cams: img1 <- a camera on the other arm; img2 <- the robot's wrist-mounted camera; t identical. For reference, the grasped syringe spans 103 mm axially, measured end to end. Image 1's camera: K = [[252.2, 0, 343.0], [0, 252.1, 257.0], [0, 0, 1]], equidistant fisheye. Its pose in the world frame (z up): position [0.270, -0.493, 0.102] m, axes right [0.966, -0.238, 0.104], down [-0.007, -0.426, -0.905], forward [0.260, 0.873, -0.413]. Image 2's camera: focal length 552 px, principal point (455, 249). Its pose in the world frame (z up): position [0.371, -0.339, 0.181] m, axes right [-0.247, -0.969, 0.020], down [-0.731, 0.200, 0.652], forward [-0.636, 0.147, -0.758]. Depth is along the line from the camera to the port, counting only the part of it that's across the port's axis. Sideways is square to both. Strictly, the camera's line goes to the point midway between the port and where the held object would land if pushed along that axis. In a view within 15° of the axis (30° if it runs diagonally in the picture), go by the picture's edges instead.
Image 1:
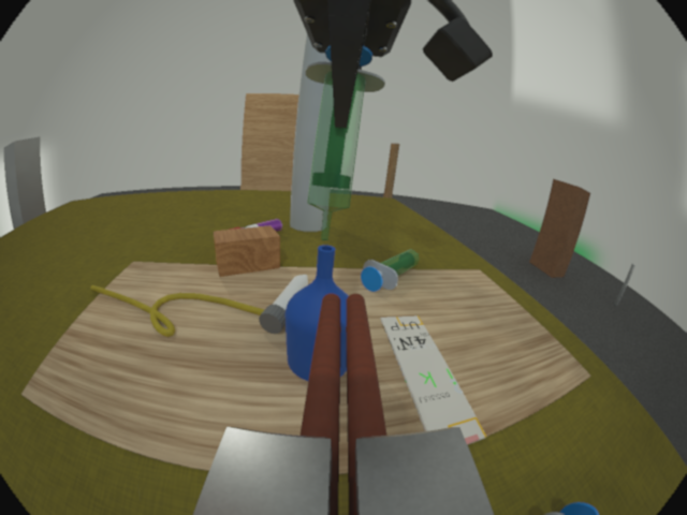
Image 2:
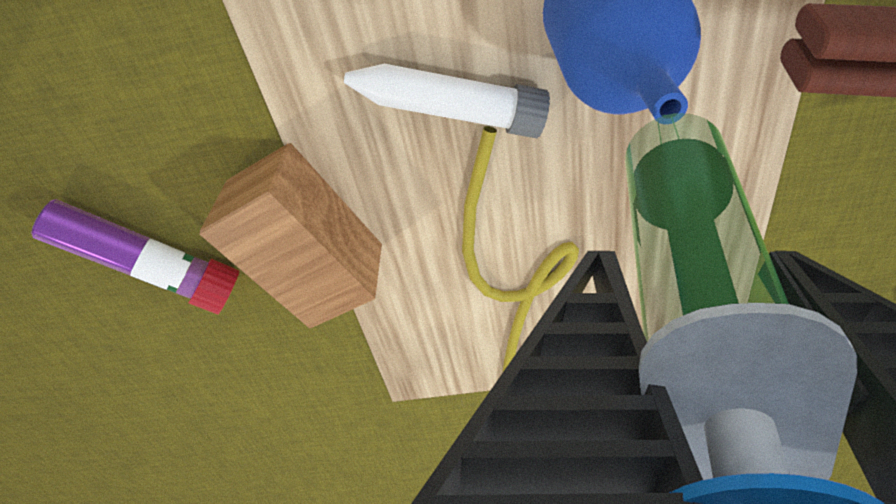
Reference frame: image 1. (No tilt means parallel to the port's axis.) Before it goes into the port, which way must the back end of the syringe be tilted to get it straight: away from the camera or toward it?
The back end must be tilted 11° toward the camera.

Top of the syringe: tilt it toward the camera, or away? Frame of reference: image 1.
Toward

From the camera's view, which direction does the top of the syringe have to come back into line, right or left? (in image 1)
Left

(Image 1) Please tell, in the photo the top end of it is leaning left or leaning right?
right

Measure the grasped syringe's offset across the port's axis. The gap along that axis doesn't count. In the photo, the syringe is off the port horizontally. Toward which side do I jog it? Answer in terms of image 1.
The right side

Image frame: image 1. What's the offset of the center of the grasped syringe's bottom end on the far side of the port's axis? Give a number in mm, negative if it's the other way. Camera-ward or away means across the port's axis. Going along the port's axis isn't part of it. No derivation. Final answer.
2.1

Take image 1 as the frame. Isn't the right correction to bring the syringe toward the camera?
Yes

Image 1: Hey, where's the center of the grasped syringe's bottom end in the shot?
(324, 239)

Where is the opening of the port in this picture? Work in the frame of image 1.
(326, 248)

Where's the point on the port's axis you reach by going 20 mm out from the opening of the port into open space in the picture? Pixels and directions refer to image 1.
(330, 209)

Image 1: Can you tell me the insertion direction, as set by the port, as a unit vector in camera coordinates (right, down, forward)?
[-0.10, 0.90, 0.41]

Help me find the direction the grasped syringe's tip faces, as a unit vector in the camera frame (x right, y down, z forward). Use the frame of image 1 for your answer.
[-0.12, 0.97, 0.22]

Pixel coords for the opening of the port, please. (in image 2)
(670, 108)

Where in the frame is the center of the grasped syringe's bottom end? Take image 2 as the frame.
(665, 121)

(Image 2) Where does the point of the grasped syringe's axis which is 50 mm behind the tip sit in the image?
(695, 246)

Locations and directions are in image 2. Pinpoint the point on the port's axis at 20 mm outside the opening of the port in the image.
(698, 149)

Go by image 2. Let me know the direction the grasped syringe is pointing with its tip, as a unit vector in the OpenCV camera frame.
[0.18, -0.63, 0.76]

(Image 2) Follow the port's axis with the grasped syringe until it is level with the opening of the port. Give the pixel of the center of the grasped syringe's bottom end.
(660, 114)

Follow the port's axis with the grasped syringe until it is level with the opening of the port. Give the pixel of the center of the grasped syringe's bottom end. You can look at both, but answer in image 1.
(323, 246)

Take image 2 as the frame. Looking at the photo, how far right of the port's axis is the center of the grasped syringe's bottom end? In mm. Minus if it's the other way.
-2.6

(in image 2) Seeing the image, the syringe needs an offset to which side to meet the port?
The right
